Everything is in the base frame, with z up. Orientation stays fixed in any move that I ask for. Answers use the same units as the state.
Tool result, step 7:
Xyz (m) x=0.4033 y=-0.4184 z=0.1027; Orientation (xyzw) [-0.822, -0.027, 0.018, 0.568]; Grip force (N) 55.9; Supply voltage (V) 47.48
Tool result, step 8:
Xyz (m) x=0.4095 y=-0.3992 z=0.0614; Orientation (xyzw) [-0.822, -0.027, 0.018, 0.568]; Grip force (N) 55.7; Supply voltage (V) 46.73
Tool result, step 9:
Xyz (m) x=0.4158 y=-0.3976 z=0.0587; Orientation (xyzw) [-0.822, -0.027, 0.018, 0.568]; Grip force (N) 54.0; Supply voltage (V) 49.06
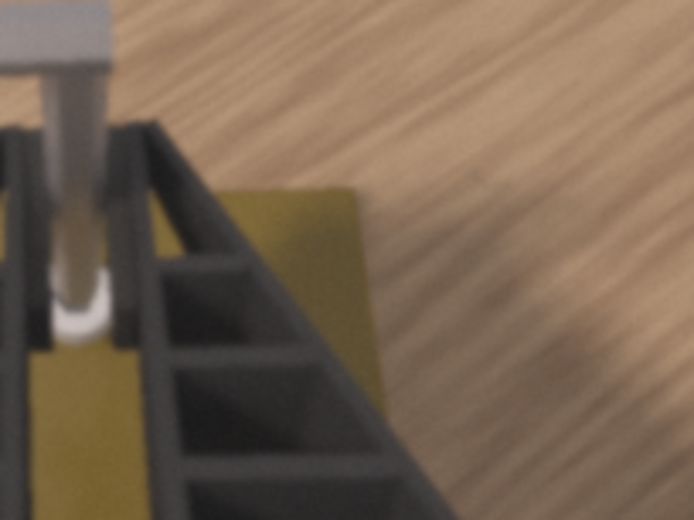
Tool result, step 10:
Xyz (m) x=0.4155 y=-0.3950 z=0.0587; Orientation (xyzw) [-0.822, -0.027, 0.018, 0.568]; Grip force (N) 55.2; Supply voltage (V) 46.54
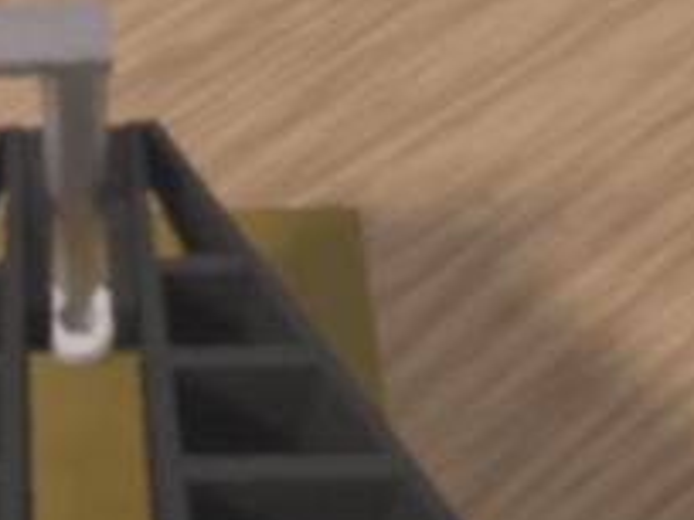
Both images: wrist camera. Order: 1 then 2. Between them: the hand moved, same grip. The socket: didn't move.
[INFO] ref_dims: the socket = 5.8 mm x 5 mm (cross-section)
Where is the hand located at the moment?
x=0.4155 y=-0.3950 z=0.0587
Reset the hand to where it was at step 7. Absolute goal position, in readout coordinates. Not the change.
x=0.4033 y=-0.4184 z=0.1027
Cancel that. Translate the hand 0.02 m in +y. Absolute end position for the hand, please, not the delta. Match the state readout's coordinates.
x=0.4155 y=-0.3750 z=0.0587
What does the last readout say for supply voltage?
46.54 V
